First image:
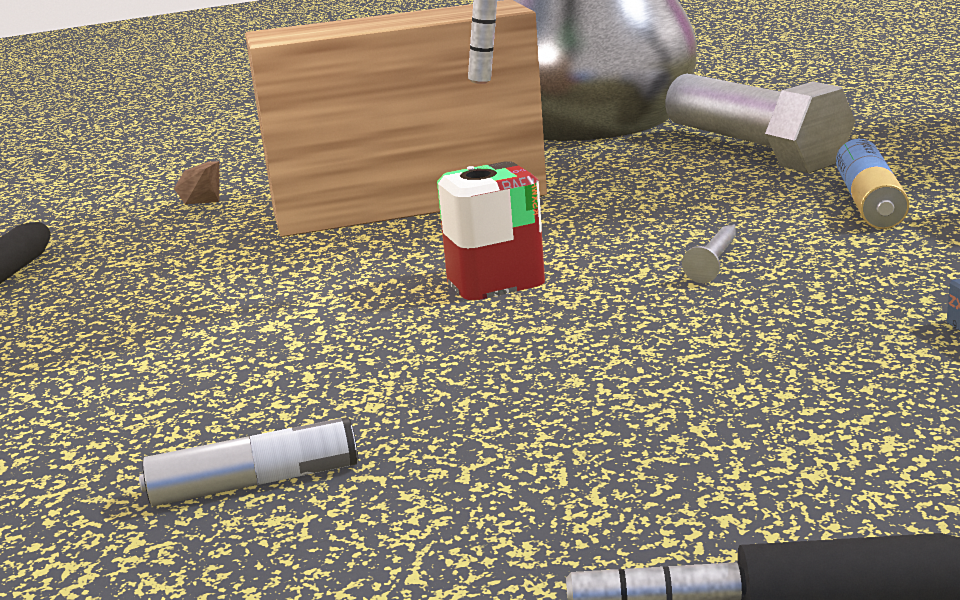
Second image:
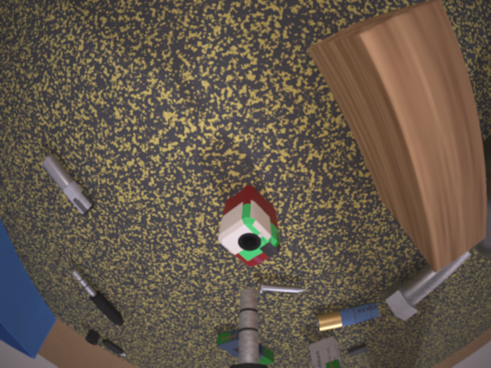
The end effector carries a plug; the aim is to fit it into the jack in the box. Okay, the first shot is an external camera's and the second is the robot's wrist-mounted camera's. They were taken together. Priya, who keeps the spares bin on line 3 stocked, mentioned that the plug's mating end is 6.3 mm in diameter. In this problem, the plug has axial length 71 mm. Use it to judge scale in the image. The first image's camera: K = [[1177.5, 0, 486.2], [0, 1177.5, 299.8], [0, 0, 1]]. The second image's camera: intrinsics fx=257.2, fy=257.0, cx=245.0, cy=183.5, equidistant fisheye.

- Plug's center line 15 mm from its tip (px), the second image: (248, 326)
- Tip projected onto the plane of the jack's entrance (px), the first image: (486, 174)
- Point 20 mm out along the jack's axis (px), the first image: (472, 105)
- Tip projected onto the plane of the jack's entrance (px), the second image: (249, 246)
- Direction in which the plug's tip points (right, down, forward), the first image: [-0.08, 0.91, 0.42]
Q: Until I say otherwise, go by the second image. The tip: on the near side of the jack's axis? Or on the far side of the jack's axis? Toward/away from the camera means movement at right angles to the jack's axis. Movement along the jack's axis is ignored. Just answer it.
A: Far side
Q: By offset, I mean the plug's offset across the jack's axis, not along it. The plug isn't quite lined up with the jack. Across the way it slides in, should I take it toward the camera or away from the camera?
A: toward
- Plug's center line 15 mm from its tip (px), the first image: (483, 27)
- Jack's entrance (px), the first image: (478, 174)
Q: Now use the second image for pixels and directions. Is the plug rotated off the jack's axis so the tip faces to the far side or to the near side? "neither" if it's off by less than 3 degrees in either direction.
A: Near side
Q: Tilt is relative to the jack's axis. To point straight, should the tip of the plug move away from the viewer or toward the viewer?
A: away
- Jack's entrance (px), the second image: (249, 242)
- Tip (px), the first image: (479, 81)
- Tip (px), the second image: (248, 290)
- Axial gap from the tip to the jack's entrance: 26.5 mm
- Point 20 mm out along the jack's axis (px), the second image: (248, 274)
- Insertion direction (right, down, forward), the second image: [0.03, -0.44, 0.90]
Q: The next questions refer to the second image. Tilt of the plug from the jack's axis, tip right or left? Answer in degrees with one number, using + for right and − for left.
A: -2
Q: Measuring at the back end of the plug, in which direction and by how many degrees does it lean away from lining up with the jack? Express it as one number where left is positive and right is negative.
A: -2°
